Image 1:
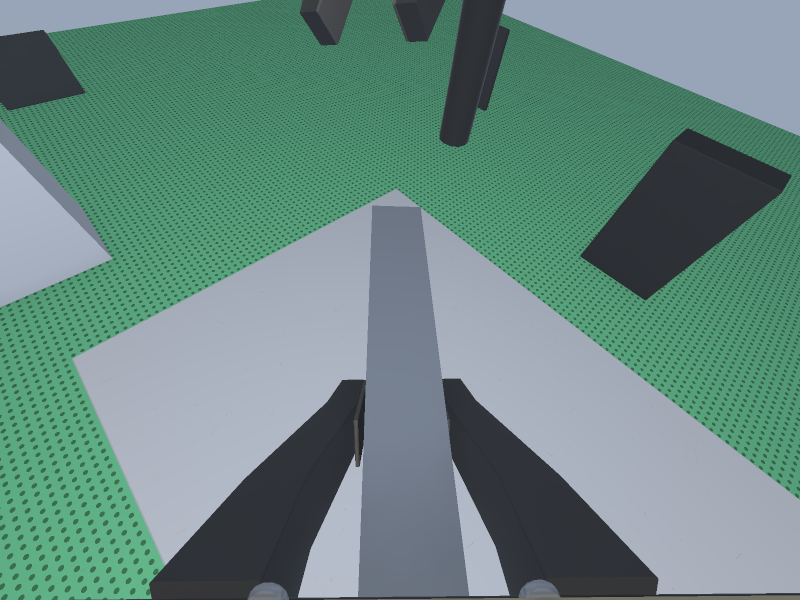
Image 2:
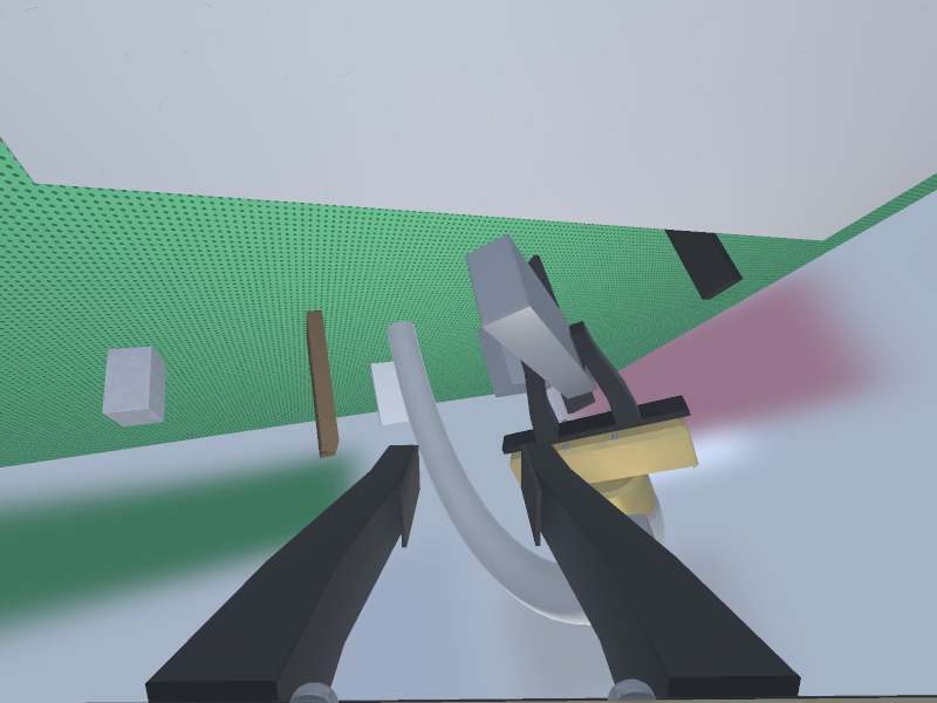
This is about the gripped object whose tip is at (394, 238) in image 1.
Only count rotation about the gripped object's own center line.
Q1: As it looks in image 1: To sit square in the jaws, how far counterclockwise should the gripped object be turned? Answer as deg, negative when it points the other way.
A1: +4
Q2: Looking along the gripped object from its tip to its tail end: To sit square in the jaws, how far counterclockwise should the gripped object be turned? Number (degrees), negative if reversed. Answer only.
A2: -4
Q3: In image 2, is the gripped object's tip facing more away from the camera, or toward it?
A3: Toward
